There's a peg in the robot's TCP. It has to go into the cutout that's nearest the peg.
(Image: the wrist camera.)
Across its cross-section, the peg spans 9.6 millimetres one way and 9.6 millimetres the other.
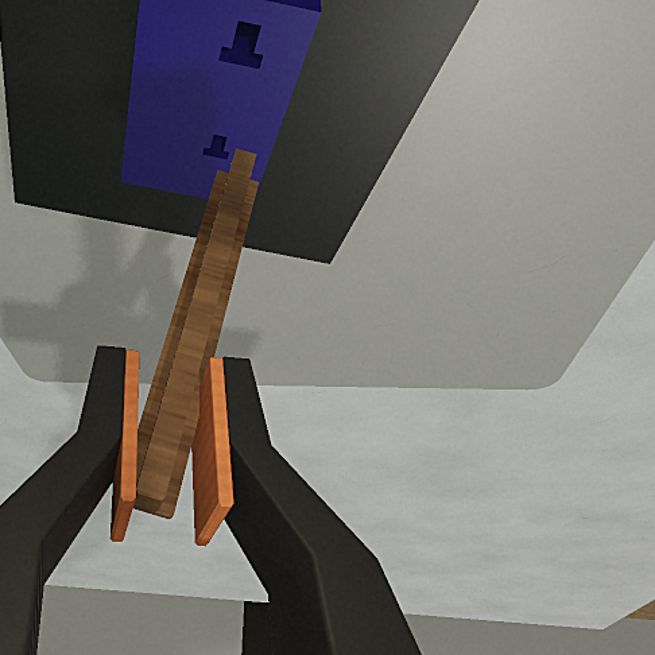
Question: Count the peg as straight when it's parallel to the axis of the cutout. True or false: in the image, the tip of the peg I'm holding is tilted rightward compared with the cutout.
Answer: True
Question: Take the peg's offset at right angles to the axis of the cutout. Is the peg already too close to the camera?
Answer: No
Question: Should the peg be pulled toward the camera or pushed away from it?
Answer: pulled
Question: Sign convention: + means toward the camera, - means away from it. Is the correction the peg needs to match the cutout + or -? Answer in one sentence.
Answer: The correction is +.
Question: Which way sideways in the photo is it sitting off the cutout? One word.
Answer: right
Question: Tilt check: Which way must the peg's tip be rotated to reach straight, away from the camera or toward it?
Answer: The tip must be rotated 3° away from the camera.
